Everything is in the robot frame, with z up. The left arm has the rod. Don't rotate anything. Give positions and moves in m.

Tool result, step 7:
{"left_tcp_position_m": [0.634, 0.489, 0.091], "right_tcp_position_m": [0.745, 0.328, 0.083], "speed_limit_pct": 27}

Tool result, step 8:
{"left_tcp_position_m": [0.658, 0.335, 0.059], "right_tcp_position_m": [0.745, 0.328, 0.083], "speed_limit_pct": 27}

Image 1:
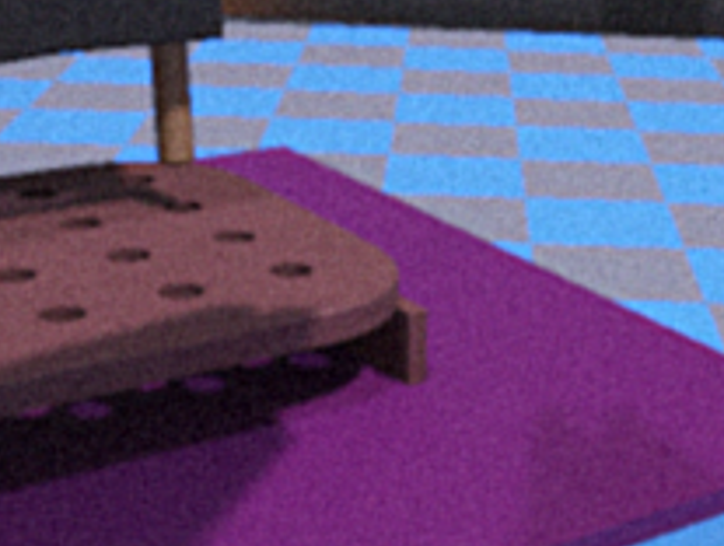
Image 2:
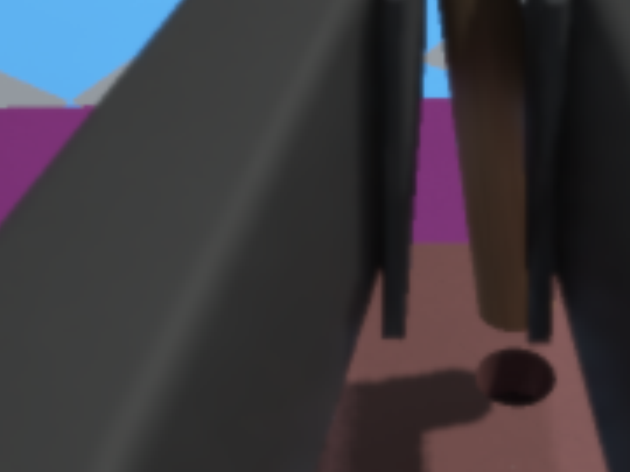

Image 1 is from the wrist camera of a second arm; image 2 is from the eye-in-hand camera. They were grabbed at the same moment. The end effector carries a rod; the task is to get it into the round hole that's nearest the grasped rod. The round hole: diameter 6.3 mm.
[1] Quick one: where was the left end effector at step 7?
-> [0.634, 0.489, 0.091]
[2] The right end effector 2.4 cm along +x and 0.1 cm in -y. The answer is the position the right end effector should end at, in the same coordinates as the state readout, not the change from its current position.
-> [0.769, 0.327, 0.083]
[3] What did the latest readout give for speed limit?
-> 27%
